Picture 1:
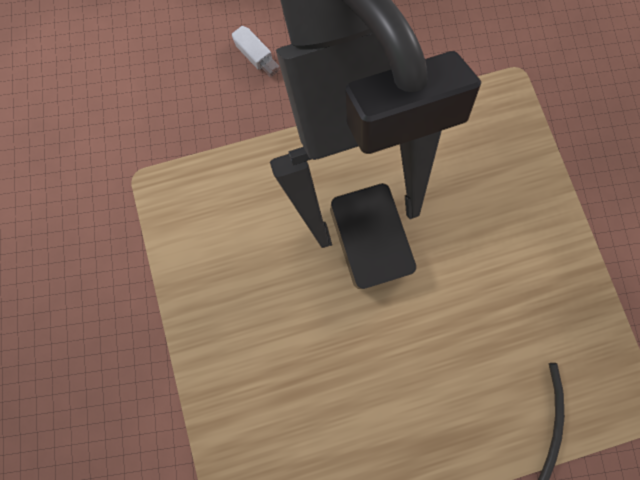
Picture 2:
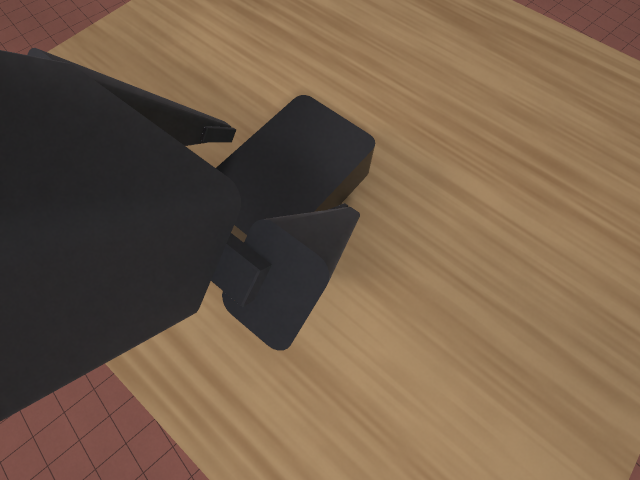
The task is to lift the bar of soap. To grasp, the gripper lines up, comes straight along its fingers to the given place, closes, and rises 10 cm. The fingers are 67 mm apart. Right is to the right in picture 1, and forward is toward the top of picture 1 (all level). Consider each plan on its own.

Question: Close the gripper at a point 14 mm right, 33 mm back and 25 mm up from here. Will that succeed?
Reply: No.

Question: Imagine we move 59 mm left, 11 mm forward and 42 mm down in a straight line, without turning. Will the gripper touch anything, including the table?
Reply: Yes

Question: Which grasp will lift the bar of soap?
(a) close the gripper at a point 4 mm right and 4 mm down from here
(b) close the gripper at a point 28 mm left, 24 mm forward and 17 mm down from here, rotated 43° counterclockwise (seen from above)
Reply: (a)
